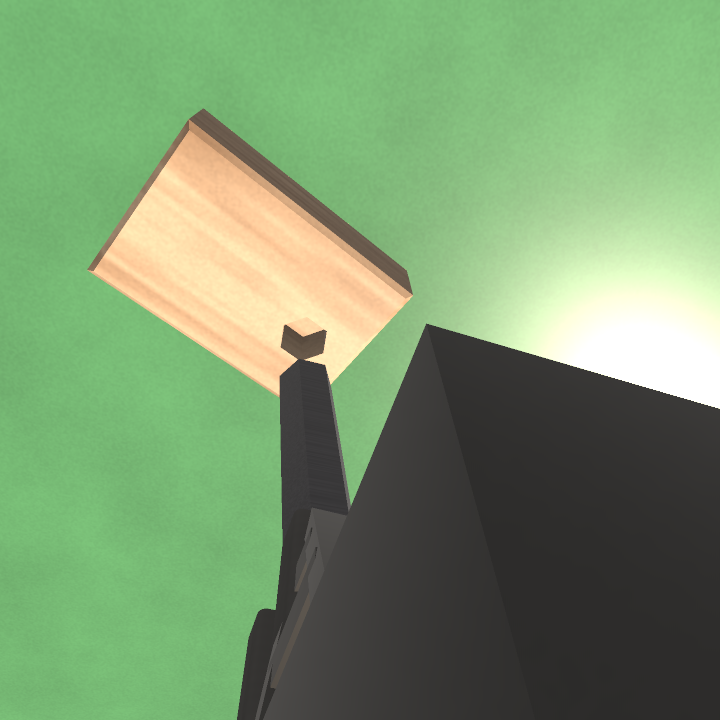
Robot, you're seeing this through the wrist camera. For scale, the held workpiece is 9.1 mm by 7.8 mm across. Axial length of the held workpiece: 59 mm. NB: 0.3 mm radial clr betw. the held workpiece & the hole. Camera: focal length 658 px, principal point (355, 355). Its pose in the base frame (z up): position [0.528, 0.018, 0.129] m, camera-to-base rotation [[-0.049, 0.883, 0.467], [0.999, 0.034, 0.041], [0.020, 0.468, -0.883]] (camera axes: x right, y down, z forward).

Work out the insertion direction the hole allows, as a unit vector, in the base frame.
[0.00, 0.00, -1.00]

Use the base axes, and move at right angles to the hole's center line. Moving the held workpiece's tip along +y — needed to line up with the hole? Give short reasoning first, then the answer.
Move right ≈ -1.1 mm, along [0.08, 1.00, 0.00]
Move farther from the camera ≈ 1.5 mm, along [1.00, -0.08, 0.00]
y: -1.1 × 1.0 + 1.5 × -0.08 = -1.2 mm
Final answer: no

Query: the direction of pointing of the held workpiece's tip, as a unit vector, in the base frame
[0.04, -0.09, -1.00]

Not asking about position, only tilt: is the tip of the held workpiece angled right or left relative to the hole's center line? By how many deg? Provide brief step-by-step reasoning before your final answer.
Tip at (305, 380)
30 mm back along its center line: (315, 491)
If it were straight, that would be at (294, 498)
The difference has a component of 20.5 px right
At about 7.85 px/mm, that's 20.5 / 7.85 = 2.6 mm
Its rear end leans asin(2.6 / 30) = 5° that way, so its tip points left
Final answer: left, 5°

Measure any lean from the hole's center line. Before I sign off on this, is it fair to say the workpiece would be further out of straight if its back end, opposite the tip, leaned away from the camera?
No

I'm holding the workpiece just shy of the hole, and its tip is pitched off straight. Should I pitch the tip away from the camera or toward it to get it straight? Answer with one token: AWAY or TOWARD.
TOWARD

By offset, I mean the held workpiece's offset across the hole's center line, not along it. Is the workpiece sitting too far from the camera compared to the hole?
No

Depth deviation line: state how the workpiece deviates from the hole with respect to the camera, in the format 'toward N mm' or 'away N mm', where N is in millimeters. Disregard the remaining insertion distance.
toward 1.5 mm

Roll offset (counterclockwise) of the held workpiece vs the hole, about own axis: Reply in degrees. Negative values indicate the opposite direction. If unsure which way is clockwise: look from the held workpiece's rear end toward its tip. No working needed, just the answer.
22

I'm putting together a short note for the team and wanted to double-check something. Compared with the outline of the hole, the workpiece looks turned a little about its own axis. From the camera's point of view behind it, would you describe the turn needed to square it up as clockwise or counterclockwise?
Clockwise

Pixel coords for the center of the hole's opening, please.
(303, 339)

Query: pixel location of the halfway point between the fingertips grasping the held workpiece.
(316, 586)

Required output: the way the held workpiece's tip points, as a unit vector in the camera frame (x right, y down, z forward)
[-0.11, -0.44, 0.89]

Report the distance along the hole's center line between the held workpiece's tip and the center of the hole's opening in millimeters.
18.1 mm

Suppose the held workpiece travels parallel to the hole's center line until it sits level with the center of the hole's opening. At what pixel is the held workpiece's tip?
(309, 333)
